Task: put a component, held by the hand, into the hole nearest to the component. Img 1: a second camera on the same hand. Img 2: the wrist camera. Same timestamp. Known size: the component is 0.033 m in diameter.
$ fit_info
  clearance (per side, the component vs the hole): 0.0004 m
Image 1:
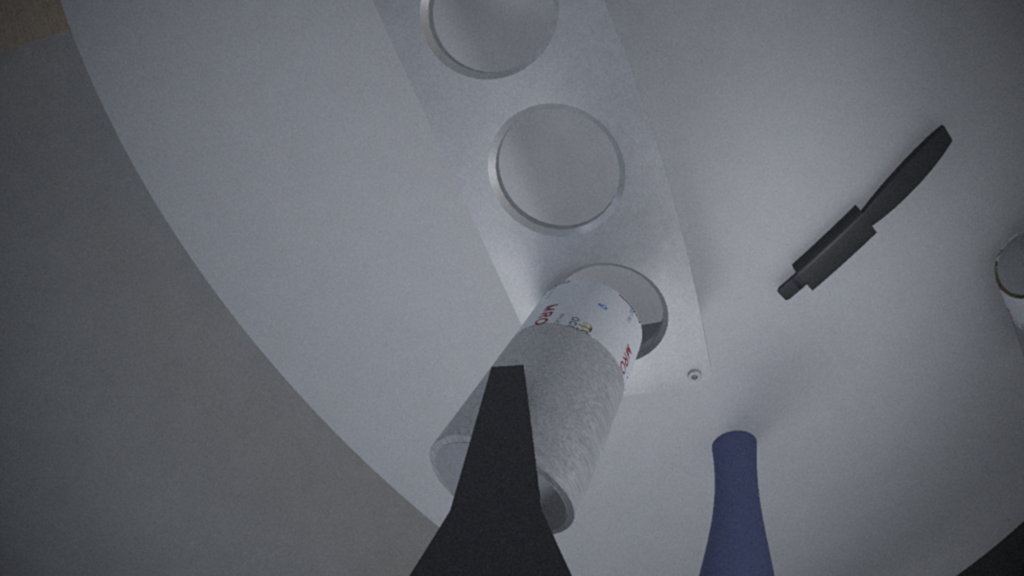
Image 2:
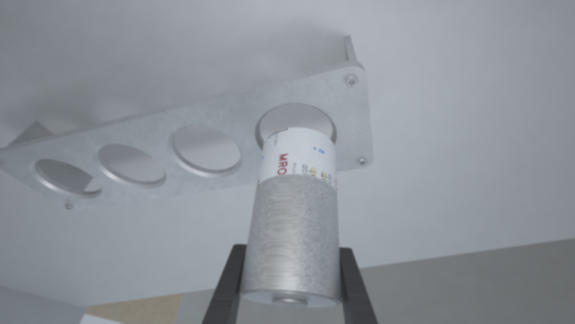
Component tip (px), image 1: (588, 327)
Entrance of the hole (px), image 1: (607, 317)
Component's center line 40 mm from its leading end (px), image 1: (537, 422)
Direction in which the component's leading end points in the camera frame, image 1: [0.42, -0.48, 0.77]
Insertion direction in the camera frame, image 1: [0.30, -0.51, 0.80]
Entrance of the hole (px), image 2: (295, 137)
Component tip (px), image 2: (298, 151)
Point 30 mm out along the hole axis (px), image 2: (293, 190)
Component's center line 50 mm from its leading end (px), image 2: (291, 265)
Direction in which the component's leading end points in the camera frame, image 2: [0.07, -0.81, 0.58]
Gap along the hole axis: 3.7 mm
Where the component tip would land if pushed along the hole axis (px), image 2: (299, 145)
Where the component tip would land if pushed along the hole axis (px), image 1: (590, 320)
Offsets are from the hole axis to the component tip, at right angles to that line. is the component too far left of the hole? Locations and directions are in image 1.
yes
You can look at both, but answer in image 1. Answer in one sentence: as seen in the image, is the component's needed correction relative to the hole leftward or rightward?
Its needed correction is rightward.
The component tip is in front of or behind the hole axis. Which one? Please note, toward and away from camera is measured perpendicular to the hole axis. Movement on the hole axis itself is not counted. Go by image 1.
Behind
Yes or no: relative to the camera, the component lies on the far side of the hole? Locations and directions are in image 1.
Yes
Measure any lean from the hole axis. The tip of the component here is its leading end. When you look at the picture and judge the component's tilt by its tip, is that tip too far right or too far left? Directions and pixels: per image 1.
The tip is too far right.
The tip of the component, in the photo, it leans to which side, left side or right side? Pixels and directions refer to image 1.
right
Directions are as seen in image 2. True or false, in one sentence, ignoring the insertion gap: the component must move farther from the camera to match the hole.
False, it must not move farther from the camera.
